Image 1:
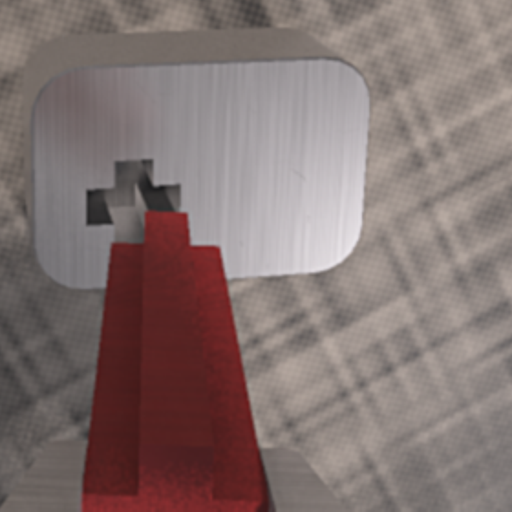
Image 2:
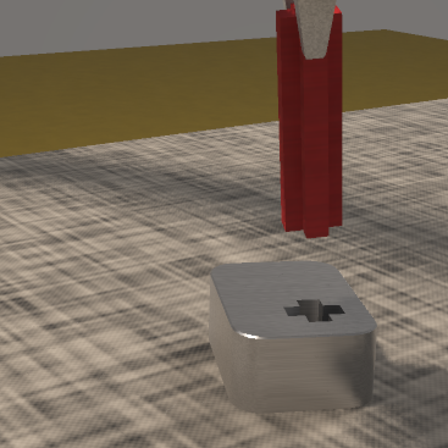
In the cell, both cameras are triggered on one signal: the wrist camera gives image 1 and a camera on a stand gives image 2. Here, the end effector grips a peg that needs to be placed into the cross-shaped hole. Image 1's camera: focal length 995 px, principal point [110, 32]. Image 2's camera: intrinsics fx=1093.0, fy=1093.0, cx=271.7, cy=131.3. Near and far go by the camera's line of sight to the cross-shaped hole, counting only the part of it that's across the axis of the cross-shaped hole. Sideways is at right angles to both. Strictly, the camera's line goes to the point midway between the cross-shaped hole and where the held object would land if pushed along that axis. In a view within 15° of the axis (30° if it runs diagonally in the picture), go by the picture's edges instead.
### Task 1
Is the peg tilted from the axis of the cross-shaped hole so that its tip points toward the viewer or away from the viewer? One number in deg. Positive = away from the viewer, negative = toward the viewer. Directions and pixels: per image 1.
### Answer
10
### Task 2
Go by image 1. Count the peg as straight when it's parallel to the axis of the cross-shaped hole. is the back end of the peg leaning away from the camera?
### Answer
no
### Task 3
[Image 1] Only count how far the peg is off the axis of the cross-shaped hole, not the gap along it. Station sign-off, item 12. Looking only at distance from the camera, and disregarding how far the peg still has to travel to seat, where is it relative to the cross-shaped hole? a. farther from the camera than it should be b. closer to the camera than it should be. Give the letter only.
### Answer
b
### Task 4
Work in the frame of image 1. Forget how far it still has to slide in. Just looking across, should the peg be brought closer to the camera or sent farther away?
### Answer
farther away
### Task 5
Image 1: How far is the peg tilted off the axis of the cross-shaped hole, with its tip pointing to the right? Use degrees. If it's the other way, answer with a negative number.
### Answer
8
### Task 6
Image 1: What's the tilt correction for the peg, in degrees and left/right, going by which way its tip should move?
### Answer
8° left
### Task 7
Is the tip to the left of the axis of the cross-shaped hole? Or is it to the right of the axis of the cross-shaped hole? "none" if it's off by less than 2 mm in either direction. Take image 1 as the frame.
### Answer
none
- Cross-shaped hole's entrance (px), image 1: [133, 205]
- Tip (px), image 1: [164, 264]
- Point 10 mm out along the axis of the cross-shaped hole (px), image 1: [141, 224]
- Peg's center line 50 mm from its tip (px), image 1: [169, 396]
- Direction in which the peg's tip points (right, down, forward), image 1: [0.04, -0.14, 0.99]
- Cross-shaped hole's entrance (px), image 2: [314, 310]
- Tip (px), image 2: [311, 223]
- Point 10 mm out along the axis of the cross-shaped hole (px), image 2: [315, 284]
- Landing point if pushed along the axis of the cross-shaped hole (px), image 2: [307, 310]
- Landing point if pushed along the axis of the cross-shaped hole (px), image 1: [134, 195]
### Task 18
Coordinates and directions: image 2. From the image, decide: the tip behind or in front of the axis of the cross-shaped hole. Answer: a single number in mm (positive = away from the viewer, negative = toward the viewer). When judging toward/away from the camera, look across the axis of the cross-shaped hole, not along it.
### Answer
-0.4
